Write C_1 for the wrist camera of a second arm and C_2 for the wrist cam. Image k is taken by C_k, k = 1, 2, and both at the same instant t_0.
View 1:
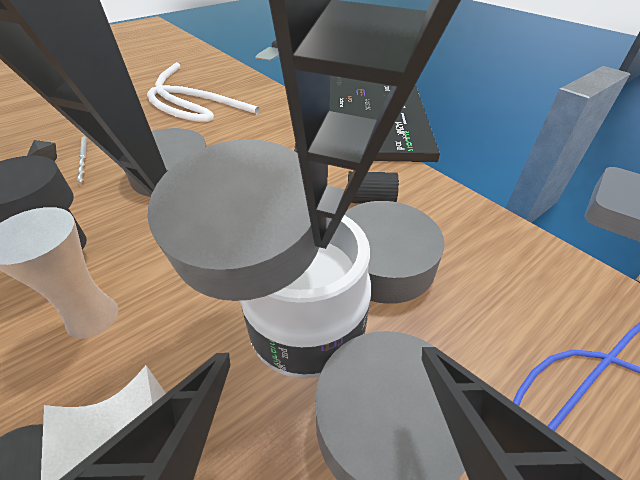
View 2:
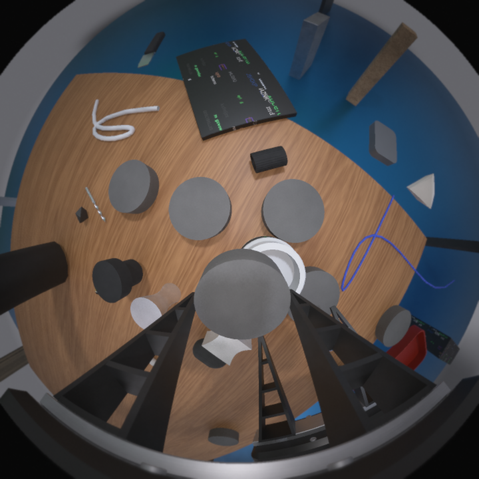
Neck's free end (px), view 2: x=271, y=278
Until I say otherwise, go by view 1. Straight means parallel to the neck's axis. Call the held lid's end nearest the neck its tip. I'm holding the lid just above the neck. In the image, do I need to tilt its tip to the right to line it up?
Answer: No
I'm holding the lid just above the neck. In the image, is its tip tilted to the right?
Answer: Yes
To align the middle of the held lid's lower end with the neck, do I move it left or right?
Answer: Right
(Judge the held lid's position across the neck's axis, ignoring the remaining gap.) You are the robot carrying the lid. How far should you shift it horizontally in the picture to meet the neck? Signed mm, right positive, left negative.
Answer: +20.5 mm
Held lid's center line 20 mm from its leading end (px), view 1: x=235, y=196
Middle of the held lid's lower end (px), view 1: x=246, y=232
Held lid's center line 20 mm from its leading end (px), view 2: x=242, y=304
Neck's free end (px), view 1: x=303, y=246
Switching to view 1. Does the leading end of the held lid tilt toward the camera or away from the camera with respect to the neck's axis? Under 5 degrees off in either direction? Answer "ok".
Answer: Away
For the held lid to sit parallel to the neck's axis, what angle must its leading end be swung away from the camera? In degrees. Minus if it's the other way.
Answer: -9.7
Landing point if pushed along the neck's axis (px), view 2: x=242, y=286
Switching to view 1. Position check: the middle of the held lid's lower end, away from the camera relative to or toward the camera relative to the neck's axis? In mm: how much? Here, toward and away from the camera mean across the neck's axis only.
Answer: Away, 5.9 mm
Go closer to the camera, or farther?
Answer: Closer.
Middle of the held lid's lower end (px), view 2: x=241, y=288
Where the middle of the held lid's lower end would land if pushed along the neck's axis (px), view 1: x=248, y=242
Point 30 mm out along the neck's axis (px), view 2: x=279, y=293
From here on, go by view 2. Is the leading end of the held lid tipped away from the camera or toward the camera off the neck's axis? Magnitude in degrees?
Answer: Toward, 10.1 degrees
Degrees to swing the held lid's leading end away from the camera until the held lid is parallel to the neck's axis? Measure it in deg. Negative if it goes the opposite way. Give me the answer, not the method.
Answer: 10.1
